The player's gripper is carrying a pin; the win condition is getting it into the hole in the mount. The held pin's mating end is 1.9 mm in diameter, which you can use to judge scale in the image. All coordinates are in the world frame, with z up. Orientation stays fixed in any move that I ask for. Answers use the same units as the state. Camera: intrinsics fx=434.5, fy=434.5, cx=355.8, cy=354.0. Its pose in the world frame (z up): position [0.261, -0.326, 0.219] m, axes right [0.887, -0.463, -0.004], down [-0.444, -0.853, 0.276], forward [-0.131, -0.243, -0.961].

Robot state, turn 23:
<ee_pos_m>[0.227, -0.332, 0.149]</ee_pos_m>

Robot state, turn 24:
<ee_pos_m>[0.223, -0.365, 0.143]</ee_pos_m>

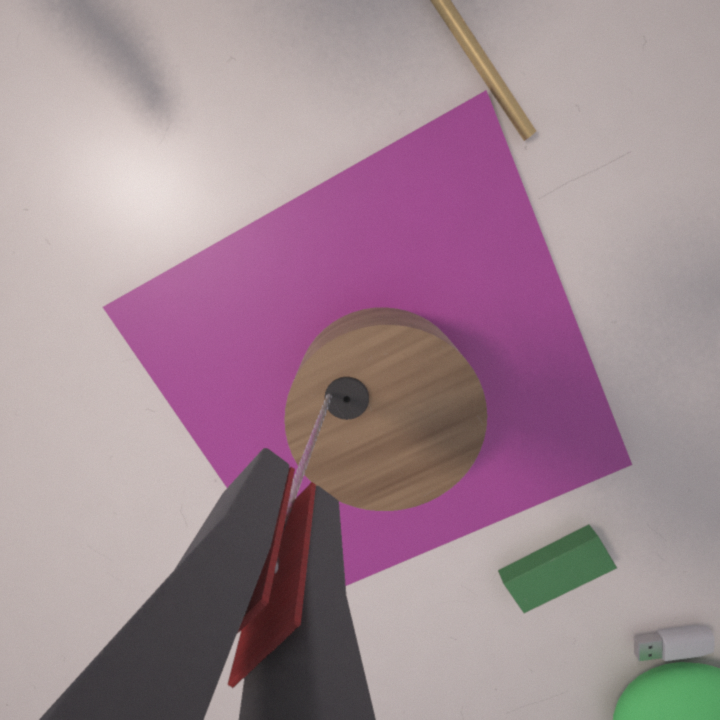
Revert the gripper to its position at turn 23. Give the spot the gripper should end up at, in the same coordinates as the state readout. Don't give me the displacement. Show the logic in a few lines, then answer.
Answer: Now at [0.223, -0.365, 0.143]
Move by [0.004, 0.033, 0.006]
x: 0.223 + 0.004 = 0.227
y: -0.365 + 0.033 = -0.332
z: 0.143 + 0.006 = 0.149
Answer: [0.227, -0.332, 0.149]
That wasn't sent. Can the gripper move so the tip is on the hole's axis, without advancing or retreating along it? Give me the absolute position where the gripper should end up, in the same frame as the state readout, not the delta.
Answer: [0.227, -0.369, 0.143]
